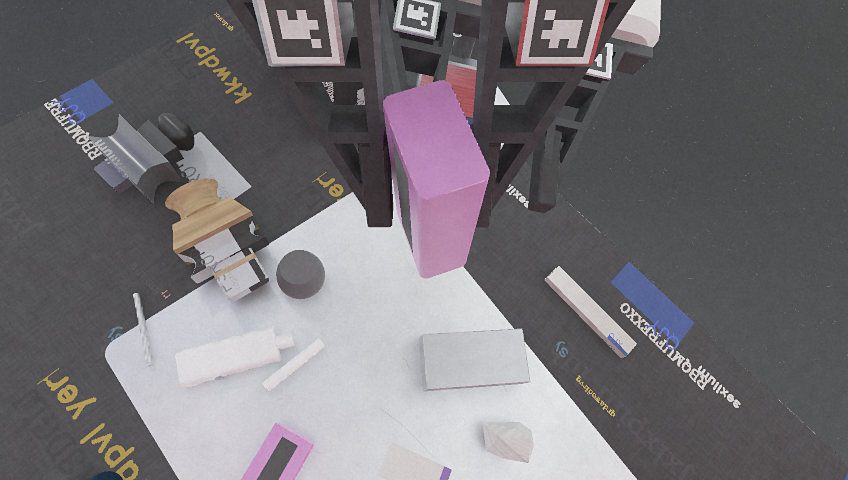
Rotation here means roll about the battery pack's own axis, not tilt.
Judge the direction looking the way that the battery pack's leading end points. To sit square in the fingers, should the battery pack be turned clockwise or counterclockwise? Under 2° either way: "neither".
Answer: clockwise
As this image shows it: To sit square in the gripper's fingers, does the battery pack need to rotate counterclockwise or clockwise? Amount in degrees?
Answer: 19° clockwise
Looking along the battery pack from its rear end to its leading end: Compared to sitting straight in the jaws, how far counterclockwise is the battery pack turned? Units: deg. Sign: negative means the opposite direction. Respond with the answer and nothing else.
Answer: 19
